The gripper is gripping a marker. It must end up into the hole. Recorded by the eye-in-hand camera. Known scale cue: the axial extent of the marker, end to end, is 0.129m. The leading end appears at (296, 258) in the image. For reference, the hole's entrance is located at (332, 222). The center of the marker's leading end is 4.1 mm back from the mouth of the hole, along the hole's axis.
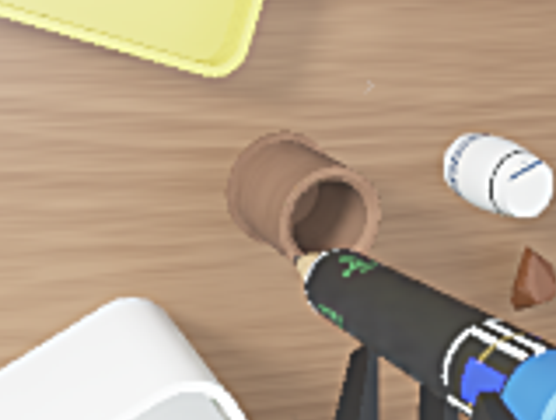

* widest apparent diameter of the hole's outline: 84 px
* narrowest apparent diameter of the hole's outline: 72 px
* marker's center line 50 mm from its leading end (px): (373, 303)
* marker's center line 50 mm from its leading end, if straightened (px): (390, 333)
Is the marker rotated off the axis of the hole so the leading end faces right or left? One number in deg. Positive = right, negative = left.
5
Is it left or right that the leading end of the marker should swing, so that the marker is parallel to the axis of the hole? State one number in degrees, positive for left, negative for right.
5
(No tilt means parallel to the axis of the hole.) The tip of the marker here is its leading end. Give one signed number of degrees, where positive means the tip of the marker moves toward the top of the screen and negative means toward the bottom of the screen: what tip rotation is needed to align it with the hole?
7
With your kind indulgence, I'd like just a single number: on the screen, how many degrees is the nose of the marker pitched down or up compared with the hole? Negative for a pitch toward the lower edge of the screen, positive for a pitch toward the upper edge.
-7°
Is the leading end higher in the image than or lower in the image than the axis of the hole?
lower
